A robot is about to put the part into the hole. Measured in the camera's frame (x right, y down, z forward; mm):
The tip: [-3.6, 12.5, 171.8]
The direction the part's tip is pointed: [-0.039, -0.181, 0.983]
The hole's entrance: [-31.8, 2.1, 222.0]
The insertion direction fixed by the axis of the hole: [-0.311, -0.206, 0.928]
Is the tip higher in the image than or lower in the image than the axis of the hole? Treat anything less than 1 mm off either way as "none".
none

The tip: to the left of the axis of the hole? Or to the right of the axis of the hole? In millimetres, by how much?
11 mm right

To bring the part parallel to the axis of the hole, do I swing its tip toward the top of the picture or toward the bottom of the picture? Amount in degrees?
2° up

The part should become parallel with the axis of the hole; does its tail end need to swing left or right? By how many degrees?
16° right
